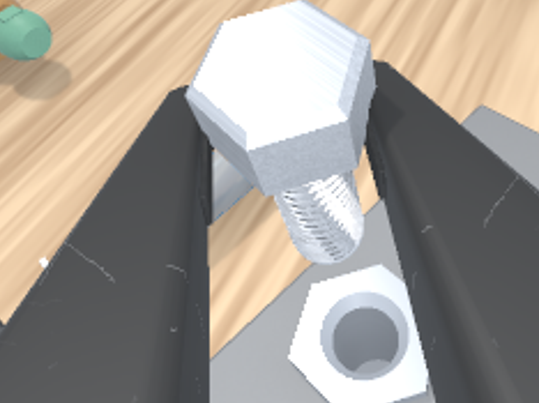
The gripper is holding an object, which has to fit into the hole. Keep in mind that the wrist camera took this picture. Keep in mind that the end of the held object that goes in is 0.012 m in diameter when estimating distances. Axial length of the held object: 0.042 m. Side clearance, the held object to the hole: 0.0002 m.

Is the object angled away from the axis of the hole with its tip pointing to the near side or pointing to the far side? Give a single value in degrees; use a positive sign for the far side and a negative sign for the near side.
11.5
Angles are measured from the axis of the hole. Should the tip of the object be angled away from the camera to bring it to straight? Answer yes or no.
no
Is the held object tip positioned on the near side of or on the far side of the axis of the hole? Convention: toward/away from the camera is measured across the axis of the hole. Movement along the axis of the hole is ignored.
far side
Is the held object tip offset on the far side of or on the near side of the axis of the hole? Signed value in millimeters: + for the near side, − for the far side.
-0.7
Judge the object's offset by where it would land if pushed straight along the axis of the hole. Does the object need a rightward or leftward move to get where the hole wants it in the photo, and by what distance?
Rightward, 1.6 mm
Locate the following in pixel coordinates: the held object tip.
[327, 228]
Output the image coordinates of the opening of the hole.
[363, 333]
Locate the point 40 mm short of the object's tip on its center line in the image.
[279, 72]
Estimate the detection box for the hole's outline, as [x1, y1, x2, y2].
[330, 301, 397, 368]
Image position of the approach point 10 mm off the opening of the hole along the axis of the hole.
[356, 302]
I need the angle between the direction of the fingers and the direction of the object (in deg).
77.2°
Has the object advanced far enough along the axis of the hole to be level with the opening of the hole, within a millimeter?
no
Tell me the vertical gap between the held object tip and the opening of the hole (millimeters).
30.4 mm
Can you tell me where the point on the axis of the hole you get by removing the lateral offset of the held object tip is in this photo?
[338, 229]
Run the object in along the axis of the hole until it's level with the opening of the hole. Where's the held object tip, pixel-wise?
[354, 332]
